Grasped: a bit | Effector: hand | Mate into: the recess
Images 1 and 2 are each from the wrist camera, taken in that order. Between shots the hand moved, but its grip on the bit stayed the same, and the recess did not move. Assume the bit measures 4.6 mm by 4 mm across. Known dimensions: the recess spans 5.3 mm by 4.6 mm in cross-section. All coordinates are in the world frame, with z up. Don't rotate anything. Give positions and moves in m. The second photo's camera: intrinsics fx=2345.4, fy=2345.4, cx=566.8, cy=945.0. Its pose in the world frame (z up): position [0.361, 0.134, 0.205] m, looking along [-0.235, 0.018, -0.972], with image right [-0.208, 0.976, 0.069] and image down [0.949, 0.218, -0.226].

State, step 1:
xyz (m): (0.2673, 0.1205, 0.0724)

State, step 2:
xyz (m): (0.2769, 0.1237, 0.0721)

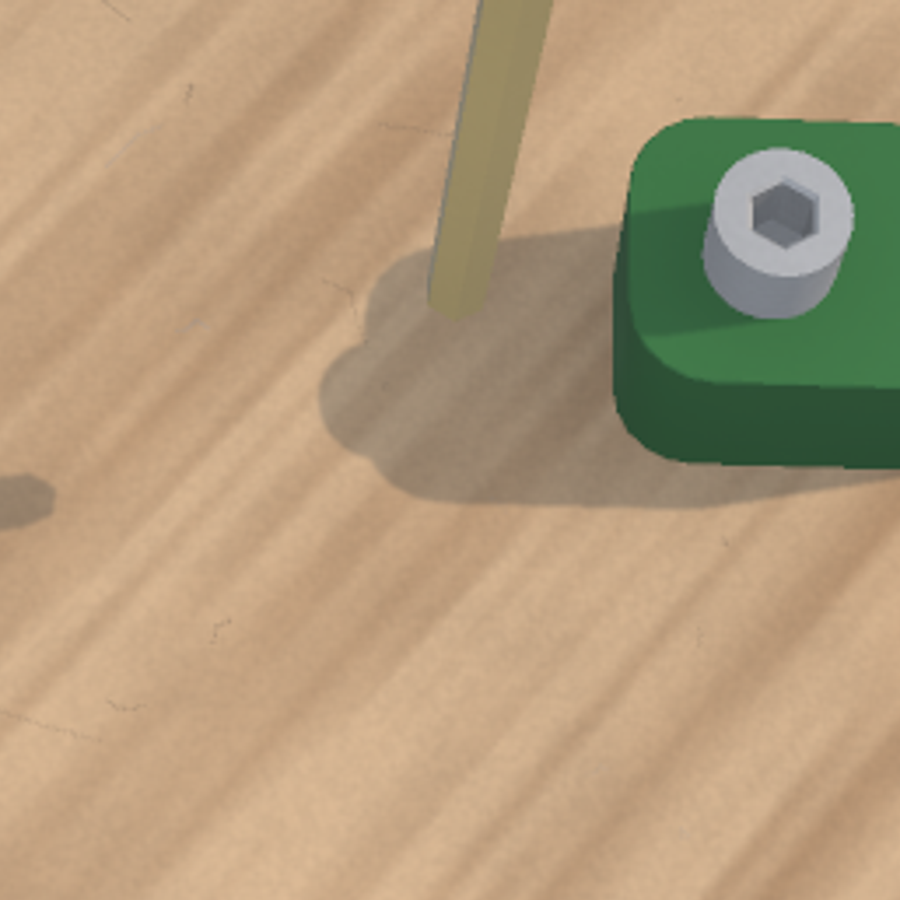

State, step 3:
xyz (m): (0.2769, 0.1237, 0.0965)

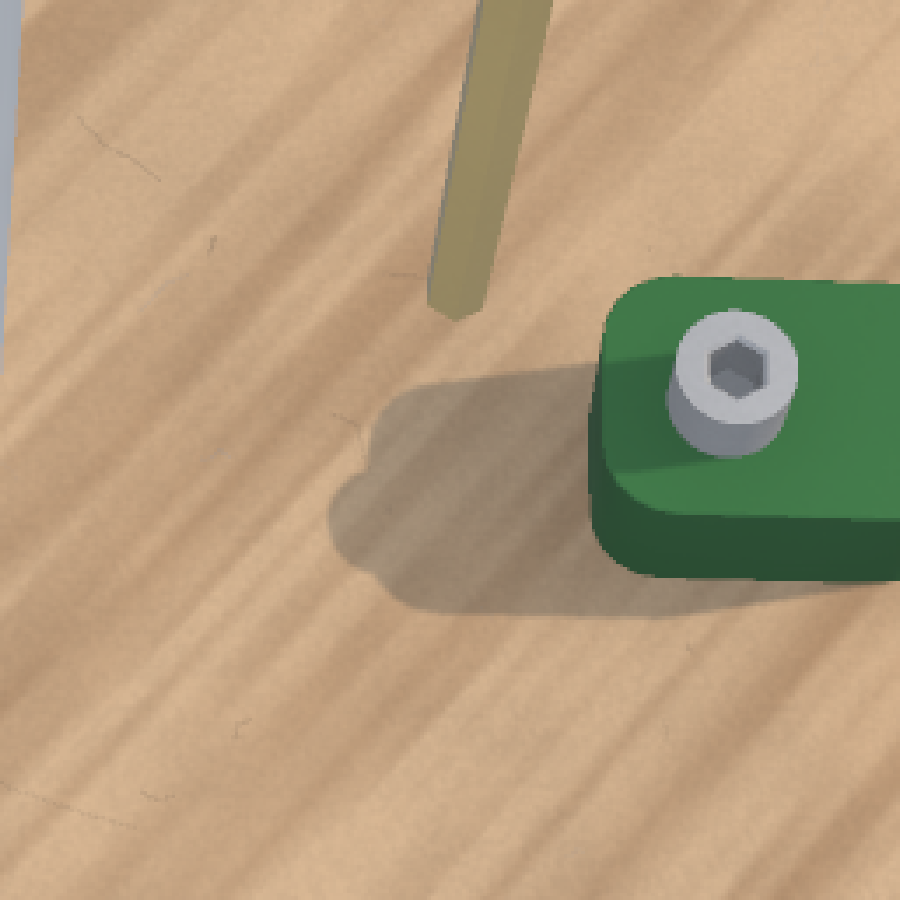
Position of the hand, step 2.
(0.2769, 0.1237, 0.0721)
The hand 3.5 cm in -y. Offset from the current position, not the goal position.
(0.0000, -0.0350, 0.0000)
